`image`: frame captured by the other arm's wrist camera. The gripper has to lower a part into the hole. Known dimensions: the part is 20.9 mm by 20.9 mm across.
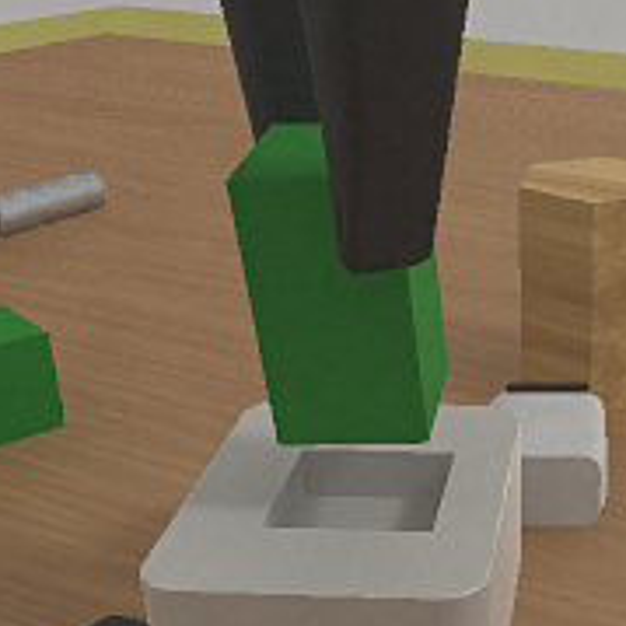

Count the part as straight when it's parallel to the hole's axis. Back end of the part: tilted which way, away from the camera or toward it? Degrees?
Toward the camera, 4°
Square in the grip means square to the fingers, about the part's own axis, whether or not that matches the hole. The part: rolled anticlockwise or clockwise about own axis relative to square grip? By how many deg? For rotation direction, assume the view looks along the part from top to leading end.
30° clockwise
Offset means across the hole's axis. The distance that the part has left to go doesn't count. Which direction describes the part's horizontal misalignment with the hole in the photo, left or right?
Right
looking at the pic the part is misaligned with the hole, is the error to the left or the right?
to the right
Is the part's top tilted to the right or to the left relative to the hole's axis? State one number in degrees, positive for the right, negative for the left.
-4
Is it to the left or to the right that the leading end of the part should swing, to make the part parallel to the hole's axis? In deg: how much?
4° left
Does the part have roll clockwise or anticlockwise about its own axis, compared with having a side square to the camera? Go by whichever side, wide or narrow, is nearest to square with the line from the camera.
clockwise
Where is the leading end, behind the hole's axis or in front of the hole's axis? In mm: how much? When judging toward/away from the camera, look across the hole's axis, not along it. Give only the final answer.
1 mm behind
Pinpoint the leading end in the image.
(367, 408)
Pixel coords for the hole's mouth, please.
(363, 487)
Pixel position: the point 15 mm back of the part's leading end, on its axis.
(353, 314)
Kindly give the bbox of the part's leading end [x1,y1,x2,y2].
[284, 374, 444, 445]
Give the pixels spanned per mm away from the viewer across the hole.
3.2
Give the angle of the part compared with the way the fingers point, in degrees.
6
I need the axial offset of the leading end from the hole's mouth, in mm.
12
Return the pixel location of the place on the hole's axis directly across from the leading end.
(358, 412)
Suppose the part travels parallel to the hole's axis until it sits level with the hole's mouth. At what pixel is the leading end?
(373, 483)
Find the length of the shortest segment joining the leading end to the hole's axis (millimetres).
2
